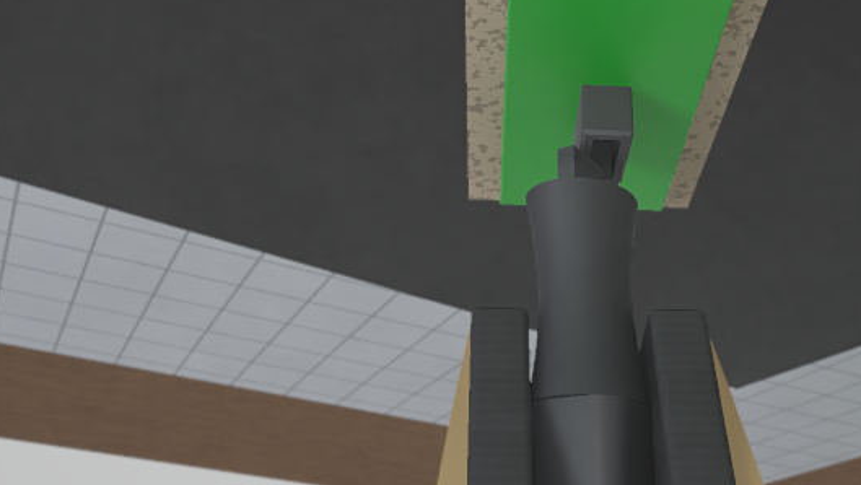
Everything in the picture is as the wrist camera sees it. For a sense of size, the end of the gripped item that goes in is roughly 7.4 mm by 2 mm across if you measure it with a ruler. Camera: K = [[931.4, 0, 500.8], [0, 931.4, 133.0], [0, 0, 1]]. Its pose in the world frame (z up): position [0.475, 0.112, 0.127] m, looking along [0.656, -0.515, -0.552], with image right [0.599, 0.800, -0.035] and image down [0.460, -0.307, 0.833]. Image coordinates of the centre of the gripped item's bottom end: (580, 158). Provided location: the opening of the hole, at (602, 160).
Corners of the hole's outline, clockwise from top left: (593, 139), (621, 140), (611, 180), (585, 179)
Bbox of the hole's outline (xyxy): [585, 139, 621, 180]
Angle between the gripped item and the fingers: 17°
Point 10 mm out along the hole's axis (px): (605, 240)
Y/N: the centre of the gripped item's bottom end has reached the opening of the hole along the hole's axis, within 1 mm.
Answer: Yes
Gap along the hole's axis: 0.0006 m
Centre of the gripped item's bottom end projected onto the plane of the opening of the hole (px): (580, 154)
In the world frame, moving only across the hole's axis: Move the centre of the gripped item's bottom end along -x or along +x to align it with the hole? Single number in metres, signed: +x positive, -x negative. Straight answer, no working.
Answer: 0.0025
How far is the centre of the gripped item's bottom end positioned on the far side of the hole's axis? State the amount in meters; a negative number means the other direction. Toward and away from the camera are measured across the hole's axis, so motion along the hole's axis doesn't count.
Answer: -0.0014
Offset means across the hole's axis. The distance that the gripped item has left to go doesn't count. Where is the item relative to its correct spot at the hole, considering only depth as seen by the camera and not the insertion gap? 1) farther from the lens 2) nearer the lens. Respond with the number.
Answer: 2
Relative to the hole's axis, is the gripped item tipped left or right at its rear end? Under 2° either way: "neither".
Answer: neither
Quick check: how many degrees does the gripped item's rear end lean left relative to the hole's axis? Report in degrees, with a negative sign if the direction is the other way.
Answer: -1
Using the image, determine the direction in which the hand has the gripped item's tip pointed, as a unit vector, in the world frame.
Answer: [-0.11, 0.04, -0.99]
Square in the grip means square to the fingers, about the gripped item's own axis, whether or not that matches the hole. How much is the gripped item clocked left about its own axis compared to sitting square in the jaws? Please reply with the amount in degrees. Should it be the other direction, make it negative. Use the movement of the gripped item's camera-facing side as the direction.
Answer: 31
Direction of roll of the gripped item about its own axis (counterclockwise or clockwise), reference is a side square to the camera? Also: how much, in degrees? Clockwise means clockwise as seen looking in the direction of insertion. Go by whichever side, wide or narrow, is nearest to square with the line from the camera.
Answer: 25° counterclockwise
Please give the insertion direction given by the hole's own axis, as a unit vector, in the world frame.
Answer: [0.00, 0.00, -1.00]
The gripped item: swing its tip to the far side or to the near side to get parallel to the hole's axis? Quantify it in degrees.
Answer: 7° to the far side
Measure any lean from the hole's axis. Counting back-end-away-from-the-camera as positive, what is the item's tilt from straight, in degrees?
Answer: 7 degrees
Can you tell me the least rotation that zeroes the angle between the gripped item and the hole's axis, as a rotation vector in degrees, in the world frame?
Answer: [-3, -6, 0]
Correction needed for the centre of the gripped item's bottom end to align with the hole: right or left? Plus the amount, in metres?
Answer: 0.0025 m right
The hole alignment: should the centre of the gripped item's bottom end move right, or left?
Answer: Right
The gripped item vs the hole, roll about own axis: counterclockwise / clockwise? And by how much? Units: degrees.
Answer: 31° counterclockwise
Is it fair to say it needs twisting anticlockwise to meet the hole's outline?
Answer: No
